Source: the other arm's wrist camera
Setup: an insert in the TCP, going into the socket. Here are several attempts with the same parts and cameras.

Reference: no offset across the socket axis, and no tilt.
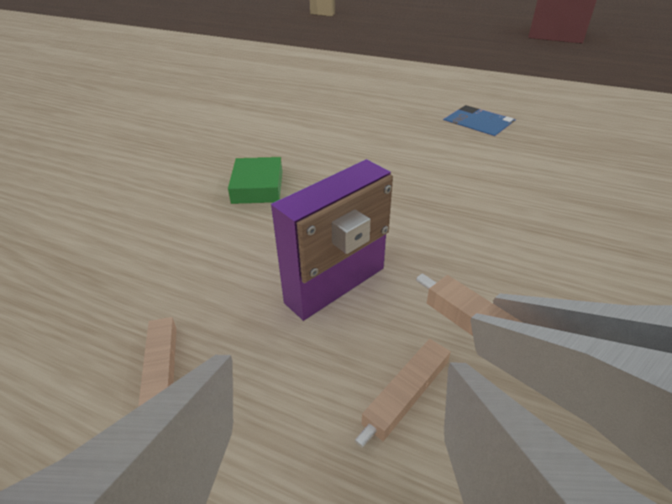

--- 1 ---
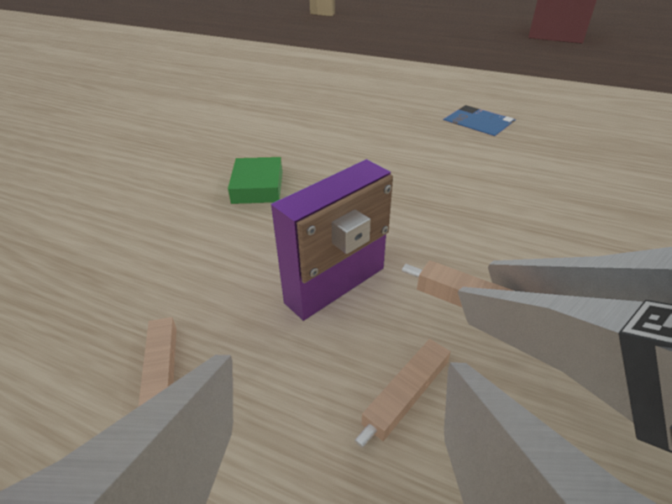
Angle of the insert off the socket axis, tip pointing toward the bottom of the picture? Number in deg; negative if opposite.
12.8
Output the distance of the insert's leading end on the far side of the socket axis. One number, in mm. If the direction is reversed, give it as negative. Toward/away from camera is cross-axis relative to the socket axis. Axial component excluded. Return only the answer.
9.9
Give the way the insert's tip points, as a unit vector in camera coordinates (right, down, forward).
[-0.85, -0.33, 0.40]
